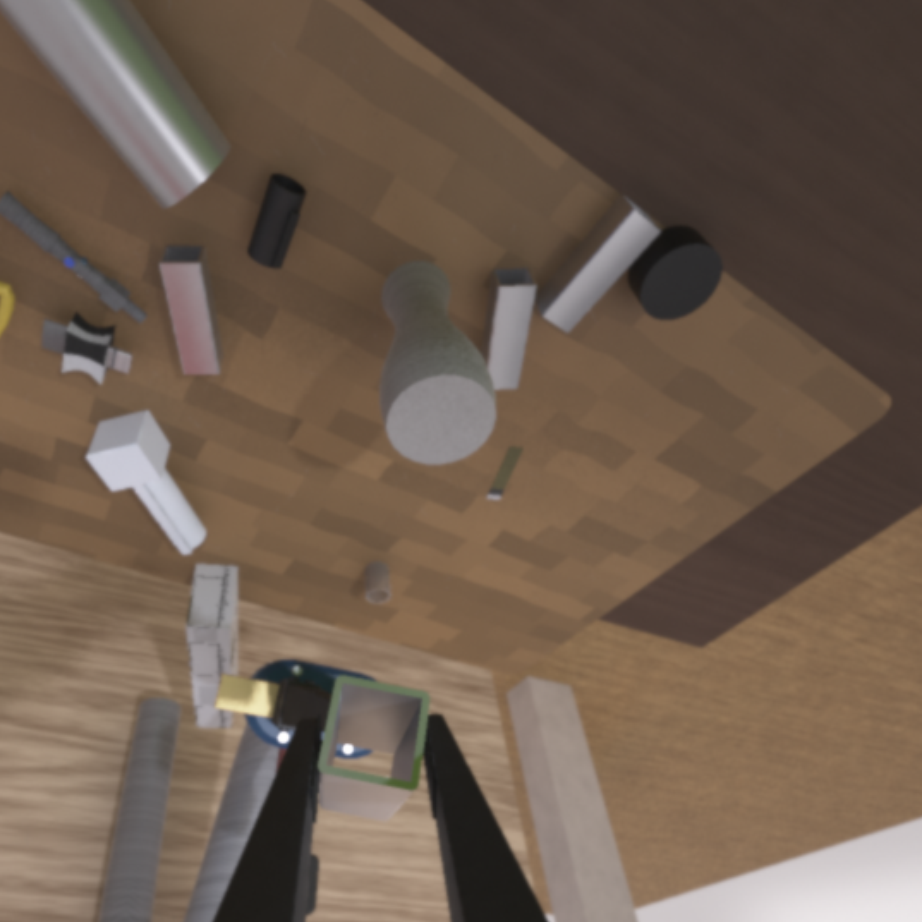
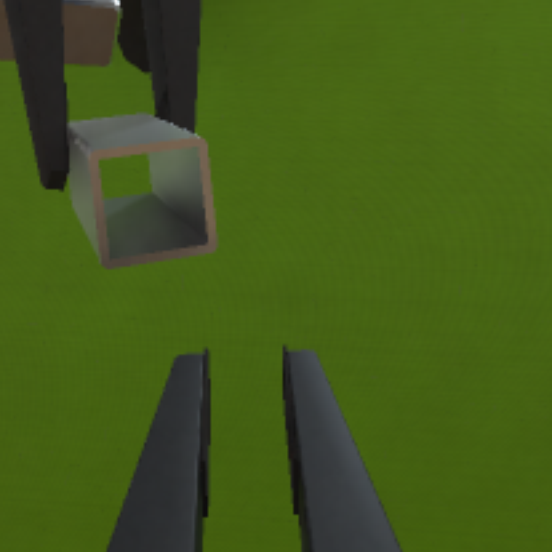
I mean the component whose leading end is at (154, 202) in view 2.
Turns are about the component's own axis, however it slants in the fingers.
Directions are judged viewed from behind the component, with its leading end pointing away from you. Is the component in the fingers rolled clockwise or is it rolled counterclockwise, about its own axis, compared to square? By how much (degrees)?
Clockwise, 12°

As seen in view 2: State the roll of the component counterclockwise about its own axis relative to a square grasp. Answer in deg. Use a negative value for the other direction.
12

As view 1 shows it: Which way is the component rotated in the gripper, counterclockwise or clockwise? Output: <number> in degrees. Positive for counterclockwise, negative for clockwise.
-12

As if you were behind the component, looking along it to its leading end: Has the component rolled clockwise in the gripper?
Yes
